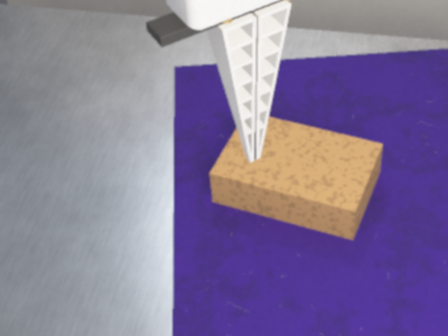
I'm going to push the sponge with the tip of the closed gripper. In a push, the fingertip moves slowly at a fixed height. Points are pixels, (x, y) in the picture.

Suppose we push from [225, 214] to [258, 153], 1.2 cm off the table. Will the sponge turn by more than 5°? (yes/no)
yes
